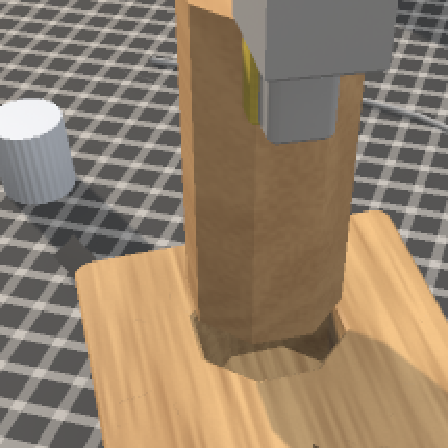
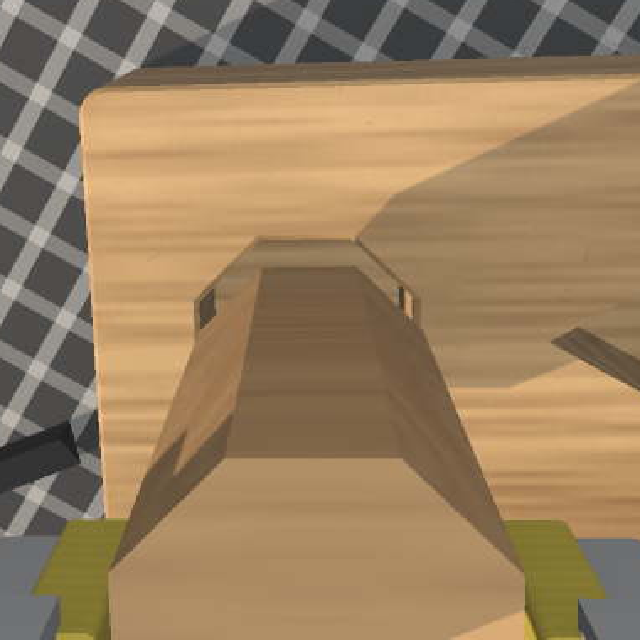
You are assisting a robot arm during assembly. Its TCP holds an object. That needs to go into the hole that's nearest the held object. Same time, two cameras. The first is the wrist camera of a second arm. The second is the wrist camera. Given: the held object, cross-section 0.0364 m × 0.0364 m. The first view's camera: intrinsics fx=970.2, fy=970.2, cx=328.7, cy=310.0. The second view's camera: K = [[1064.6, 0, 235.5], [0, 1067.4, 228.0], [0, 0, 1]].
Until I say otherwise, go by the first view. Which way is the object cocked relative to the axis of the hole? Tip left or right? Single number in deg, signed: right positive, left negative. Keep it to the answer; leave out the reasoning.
-3

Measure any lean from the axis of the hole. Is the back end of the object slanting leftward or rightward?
It slants rightward.

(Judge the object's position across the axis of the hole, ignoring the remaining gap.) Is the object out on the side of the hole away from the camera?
No

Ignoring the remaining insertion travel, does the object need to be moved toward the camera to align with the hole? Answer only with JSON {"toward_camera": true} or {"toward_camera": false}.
{"toward_camera": false}
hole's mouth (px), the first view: (269, 322)
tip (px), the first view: (264, 289)
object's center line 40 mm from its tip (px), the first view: (268, 156)
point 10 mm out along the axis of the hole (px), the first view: (267, 294)
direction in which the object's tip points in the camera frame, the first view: [-0.07, 0.73, 0.68]
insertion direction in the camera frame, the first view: [-0.01, 0.72, 0.70]
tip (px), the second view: (310, 375)
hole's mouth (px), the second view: (306, 344)
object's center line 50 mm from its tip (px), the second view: (312, 504)
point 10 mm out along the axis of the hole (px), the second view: (307, 364)
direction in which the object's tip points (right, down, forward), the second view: [0.06, -0.17, 0.98]
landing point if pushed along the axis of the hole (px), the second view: (310, 349)
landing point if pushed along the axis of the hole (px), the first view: (266, 324)
